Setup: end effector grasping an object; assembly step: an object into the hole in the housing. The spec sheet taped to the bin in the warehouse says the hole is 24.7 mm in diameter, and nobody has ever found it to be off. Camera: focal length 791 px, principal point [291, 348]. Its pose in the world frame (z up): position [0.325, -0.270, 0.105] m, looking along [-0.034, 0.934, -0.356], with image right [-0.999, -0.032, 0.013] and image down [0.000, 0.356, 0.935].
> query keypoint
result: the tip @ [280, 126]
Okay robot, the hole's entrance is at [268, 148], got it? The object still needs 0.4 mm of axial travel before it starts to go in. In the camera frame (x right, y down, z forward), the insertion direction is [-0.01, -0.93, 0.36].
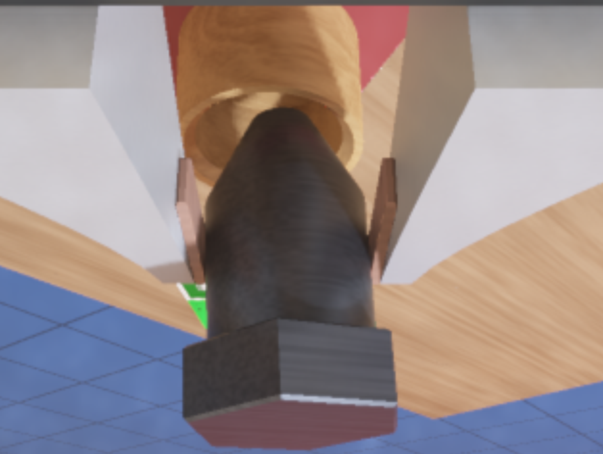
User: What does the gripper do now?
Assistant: Swing the object's rear end 2 degrees to the left, pivoting on its tip. Shift the object 2 mm to the left and 7 mm away from the viewer. Then slide it straight in.

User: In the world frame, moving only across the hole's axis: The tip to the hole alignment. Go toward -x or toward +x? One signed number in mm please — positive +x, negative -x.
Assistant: 2

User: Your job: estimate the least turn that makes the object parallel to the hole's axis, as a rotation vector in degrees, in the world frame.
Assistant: [2, 2, 0]

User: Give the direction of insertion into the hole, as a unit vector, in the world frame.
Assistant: [0.00, 0.00, -1.00]
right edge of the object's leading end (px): [311, 125]
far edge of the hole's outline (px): [269, 188]
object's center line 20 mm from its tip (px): [286, 240]
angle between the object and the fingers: 93 degrees
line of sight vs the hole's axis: 55 degrees
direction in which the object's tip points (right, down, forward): [-0.05, -0.94, 0.32]
